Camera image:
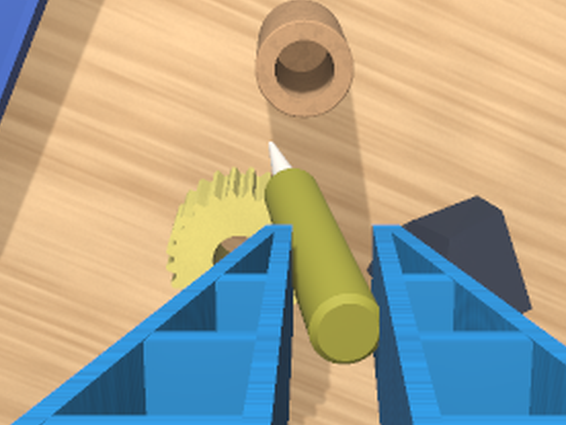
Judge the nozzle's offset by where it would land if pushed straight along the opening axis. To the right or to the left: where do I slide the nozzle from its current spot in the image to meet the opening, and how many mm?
To the right, 8 mm
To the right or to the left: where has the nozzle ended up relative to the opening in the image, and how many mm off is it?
To the left, 8 mm
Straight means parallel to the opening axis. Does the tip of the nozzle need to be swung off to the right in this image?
Yes.
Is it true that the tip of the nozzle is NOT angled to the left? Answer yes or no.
no
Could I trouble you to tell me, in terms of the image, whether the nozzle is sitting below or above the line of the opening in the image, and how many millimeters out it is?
Below, 12 mm
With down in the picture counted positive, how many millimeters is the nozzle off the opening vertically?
12 mm
